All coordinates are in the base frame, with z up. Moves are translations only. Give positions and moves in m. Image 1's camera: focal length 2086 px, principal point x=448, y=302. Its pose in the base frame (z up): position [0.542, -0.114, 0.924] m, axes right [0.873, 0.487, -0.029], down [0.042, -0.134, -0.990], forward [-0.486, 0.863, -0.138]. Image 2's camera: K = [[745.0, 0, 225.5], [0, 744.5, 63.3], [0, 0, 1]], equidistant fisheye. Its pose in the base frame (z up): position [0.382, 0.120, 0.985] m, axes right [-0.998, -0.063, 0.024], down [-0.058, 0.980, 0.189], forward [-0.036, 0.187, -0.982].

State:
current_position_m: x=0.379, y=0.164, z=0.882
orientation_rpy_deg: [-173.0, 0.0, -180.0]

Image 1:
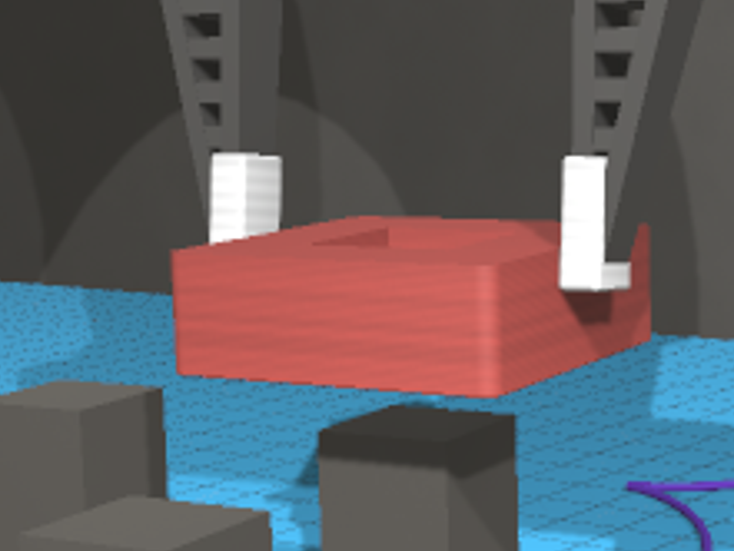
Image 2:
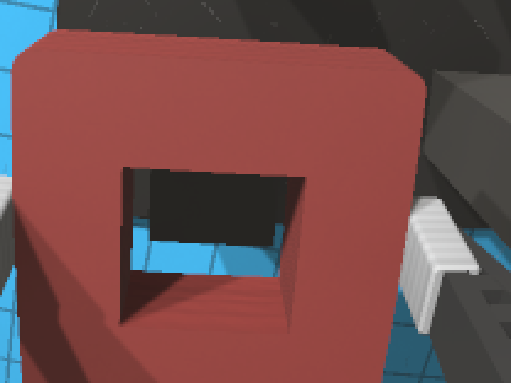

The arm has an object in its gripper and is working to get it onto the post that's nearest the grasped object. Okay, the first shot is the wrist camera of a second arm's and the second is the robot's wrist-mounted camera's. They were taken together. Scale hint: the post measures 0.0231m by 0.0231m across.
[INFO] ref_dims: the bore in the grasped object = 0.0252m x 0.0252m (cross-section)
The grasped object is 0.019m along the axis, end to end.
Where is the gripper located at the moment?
x=0.379, y=0.164, z=0.882
